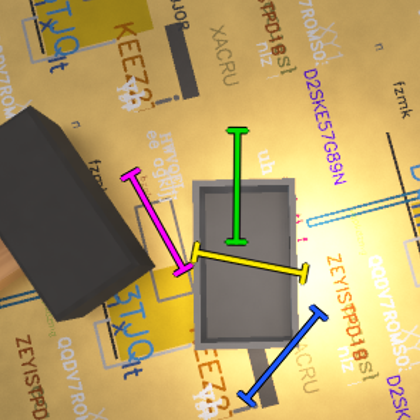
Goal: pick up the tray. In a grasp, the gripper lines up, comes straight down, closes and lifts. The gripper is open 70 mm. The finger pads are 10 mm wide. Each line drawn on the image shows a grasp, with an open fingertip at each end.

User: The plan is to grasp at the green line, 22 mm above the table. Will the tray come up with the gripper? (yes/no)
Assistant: yes
